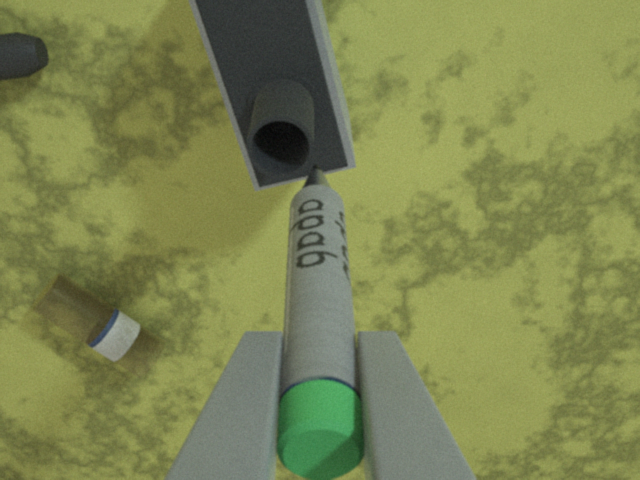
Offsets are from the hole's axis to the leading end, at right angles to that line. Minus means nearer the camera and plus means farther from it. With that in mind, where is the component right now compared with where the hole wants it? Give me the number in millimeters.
+4.8 mm

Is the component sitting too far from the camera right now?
Yes

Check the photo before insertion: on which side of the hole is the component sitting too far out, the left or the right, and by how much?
The right, 9.9 mm

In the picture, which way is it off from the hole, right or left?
right
